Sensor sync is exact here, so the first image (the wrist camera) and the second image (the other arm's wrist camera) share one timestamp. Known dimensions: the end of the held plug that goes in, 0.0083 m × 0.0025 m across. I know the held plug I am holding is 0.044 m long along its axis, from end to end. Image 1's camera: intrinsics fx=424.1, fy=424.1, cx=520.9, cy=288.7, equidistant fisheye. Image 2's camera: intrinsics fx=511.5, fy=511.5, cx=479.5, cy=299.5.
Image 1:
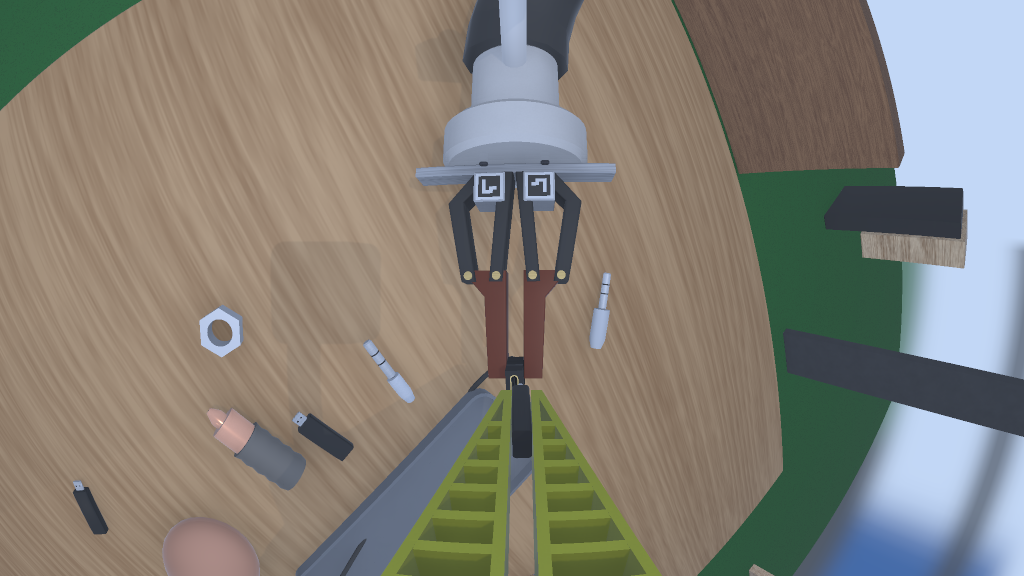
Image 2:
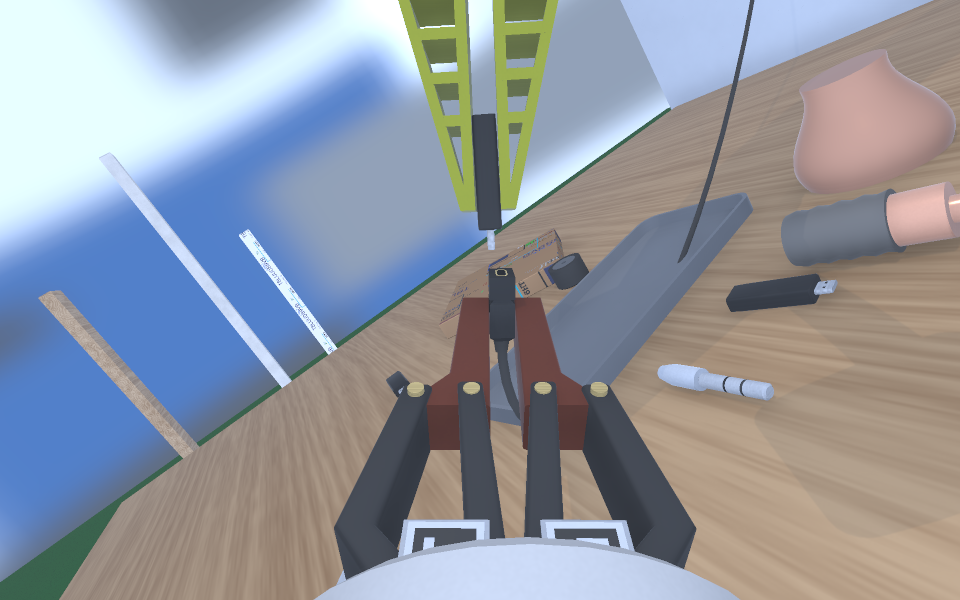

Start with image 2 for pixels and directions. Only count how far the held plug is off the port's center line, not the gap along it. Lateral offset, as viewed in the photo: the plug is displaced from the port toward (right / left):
Left
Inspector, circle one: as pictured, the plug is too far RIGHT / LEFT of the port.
Left
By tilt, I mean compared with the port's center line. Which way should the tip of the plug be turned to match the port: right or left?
Left
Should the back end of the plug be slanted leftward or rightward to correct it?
It should be slanted rightward.
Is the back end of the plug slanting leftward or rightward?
It slants leftward.
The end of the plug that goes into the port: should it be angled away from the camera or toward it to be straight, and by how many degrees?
Away from the camera, 6.5°
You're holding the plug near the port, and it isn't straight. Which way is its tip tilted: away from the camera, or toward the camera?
toward
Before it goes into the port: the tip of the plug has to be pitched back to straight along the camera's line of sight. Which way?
Away from the lens
